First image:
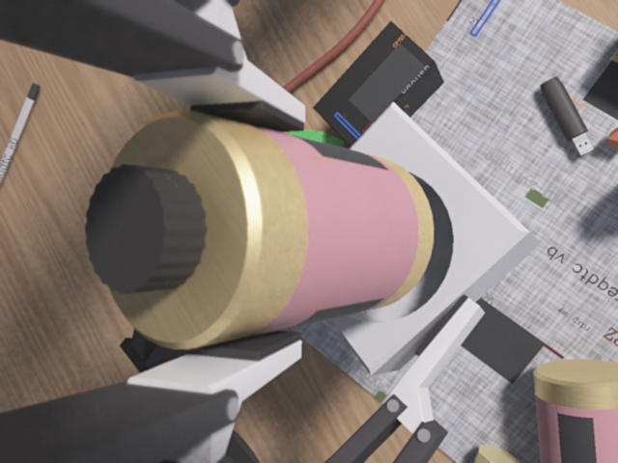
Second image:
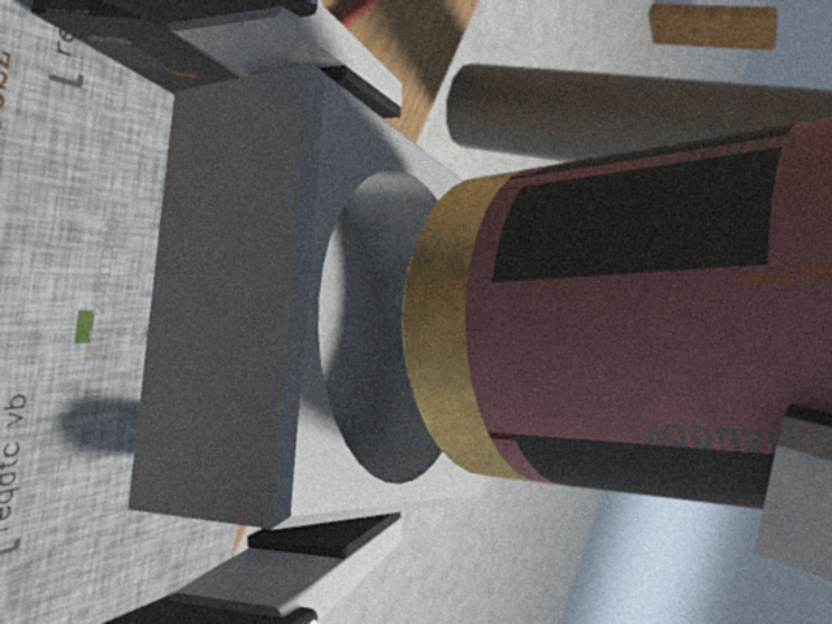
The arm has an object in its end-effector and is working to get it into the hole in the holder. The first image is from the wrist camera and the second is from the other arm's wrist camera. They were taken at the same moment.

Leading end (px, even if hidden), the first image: (363, 232)
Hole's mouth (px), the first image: (375, 243)
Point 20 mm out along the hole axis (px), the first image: (355, 236)
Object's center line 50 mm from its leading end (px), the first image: (282, 231)
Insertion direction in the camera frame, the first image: [0.49, 0.15, 0.86]
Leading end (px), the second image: (487, 325)
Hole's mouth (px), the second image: (408, 326)
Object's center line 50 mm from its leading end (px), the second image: (753, 319)
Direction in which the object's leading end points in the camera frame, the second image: [-0.79, 0.03, 0.61]
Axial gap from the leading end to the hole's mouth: 16.4 mm
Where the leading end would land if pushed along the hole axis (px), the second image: (414, 327)
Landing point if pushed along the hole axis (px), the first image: (380, 238)
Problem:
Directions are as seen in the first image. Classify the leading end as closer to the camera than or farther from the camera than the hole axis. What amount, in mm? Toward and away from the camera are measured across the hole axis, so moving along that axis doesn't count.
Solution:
Closer, 1.1 mm
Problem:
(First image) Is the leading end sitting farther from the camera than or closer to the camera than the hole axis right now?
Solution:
Closer
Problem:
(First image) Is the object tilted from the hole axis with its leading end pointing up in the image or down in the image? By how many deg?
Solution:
Up, 9 deg
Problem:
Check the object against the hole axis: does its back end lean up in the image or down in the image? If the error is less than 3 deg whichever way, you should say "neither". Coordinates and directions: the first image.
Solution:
Down
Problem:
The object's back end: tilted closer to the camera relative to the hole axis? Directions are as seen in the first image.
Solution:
No
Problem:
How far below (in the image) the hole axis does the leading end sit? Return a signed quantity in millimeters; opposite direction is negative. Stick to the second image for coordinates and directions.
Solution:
+0.3
